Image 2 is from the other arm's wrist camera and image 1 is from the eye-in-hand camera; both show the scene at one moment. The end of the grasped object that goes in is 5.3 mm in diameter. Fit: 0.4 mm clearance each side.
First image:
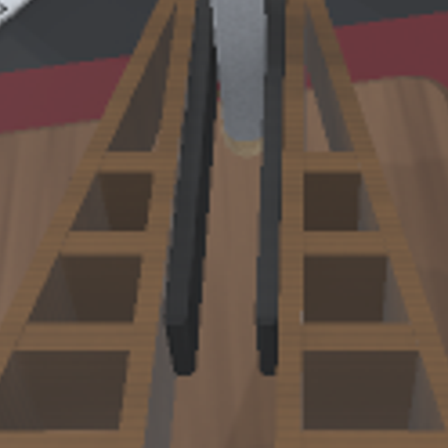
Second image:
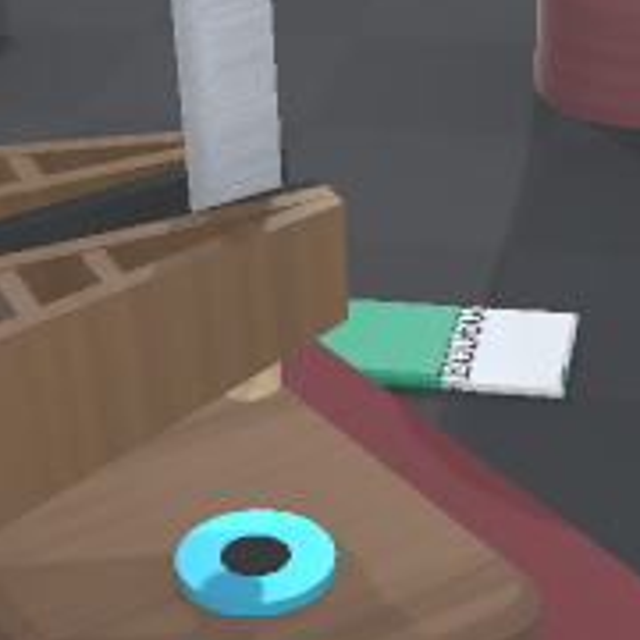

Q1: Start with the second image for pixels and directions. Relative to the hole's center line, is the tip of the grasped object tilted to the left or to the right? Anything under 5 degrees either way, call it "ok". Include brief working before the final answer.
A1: Tip at (250, 383)
30 mm back along its center line: (225, 48)
If it were straight, that would be at (232, 40)
The difference has a component of 7.9 px to the left
At about 13.29 px/mm, that's 7.9 / 13.29 = 0.6 mm
Its back end leans asin(0.6 / 30) = 1° that way, so its tip points to the right
Final answer: ok
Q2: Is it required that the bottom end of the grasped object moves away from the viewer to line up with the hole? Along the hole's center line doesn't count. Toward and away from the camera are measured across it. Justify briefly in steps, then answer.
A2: The second image: tip at (250, 383), hole at (255, 555)
The first image: tip at (247, 134), hole at (332, 224)
Let g be the gap along the axis, d the offset away from the second image's camera, and s the offset to the right in the second image
s ≈ 0.4 mm
In the second image it looks 14.6 mm out along the axis: 0.81 g + 0.58 d = 14.6
In the first image it looks -8.6 mm across the axis (right is positive): -0.91 d + 0.42 s = -8.6
Solving: g = 11.1 mm, d = 9.6 mm
Final answer: No
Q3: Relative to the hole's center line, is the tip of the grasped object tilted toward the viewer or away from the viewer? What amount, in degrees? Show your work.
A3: Tip at (250, 383)
30 mm back along its center line: (225, 48)
If it were straight, that would be at (232, 40)
The difference has a component of 7.5 px toward the viewer
At about 4.93 px/mm, that's 7.5 / 4.93 = 1.5 mm
Its back end leans asin(1.5 / 30) = 3° that way, so its tip points away from the viewer
Final answer: Away, 3 degrees
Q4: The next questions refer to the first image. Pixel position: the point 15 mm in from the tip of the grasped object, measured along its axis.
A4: (241, 51)
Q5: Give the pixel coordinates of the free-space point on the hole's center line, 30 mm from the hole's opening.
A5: (321, 53)
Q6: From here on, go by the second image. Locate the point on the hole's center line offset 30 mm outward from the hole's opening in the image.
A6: (237, 230)
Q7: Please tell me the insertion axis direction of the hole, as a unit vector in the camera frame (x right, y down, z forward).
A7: [0.06, 0.80, 0.60]
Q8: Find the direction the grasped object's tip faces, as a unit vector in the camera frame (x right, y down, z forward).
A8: [0.08, 0.77, 0.64]
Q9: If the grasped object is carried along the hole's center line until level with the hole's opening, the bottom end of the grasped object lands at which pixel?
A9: (256, 491)
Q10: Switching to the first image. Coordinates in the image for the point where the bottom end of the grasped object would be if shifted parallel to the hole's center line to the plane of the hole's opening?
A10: (255, 191)
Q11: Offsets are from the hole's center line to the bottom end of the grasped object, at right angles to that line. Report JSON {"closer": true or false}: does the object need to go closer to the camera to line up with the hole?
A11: {"closer": true}
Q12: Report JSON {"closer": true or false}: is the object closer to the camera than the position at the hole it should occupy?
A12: {"closer": false}
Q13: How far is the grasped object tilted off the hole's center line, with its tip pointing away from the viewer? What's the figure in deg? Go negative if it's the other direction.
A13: +2
